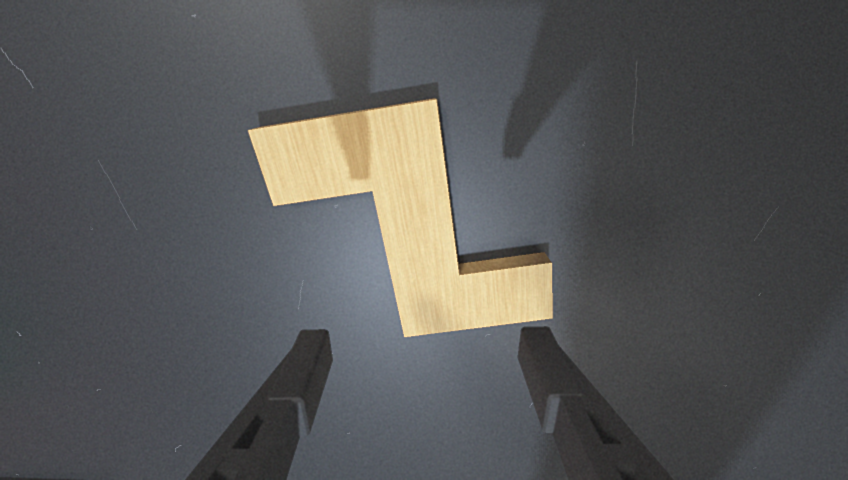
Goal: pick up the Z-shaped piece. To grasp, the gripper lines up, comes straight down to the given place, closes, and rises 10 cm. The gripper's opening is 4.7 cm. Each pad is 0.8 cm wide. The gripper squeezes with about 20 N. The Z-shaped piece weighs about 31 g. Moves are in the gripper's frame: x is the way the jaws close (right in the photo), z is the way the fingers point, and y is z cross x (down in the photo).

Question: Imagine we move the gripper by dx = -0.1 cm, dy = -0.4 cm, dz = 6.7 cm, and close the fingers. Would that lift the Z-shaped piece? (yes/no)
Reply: yes

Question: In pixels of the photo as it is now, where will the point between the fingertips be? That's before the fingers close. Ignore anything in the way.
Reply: [421, 228]

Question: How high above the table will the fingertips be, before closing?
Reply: 0.4 cm

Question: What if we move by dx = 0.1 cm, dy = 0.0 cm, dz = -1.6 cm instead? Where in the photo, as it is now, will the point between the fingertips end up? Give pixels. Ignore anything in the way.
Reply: [431, 394]

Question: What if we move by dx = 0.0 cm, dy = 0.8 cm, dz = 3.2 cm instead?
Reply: [424, 299]
